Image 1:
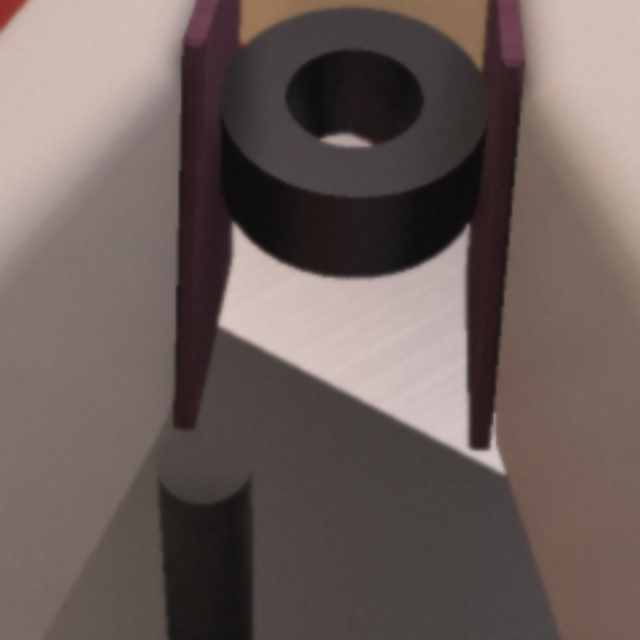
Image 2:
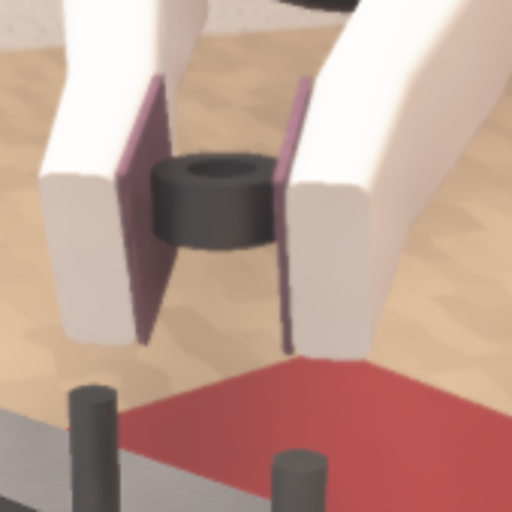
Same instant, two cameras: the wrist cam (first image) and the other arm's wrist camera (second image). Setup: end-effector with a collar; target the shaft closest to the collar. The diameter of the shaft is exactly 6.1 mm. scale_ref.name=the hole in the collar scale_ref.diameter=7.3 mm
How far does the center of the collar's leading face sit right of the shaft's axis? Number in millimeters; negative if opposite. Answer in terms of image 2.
-8.5
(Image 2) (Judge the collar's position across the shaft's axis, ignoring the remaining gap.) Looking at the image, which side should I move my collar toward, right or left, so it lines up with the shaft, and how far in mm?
Right, 8.5 mm
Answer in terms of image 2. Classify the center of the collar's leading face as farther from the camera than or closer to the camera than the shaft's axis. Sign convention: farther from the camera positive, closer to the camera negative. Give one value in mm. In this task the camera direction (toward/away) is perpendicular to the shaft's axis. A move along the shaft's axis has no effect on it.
0.3
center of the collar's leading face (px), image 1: x=350, y=182
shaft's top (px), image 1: x=204, y=461
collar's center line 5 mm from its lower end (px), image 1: x=353, y=118
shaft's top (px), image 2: x=300, y=460
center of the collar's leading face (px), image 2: x=221, y=231
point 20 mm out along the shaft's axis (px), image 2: x=303, y=284
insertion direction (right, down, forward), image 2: [0.03, 0.92, 0.40]
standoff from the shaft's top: 25.6 mm
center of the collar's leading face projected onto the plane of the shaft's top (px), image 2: x=221, y=458
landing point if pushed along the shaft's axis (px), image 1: x=338, y=455
